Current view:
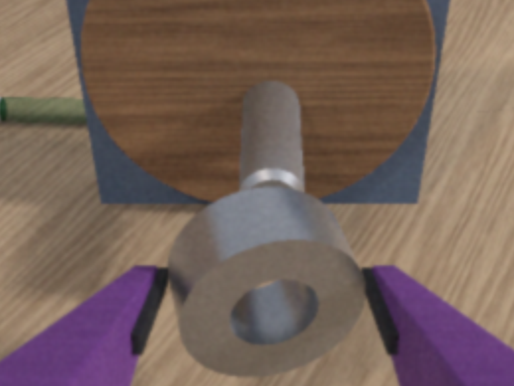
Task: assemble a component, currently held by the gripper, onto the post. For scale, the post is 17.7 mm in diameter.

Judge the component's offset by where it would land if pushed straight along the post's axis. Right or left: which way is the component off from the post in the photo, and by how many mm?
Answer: Left, 4.0 mm
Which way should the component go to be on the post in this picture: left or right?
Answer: right
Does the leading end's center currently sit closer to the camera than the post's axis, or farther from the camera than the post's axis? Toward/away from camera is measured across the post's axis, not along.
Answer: Closer
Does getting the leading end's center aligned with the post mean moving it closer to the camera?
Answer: No
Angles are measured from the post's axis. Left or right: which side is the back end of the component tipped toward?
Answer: Right
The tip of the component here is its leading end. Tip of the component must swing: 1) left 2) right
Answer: 2
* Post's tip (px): (271, 199)
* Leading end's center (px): (255, 257)
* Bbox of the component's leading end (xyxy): [167, 186, 340, 320]
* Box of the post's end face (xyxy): [246, 179, 297, 219]
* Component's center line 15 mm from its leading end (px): (271, 302)
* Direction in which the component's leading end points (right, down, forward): [-0.24, -0.61, 0.76]
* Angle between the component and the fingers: 28.7°
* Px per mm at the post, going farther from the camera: 2.9
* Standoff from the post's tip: 26.3 mm
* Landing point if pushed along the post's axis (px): (256, 189)
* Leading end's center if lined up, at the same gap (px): (272, 268)
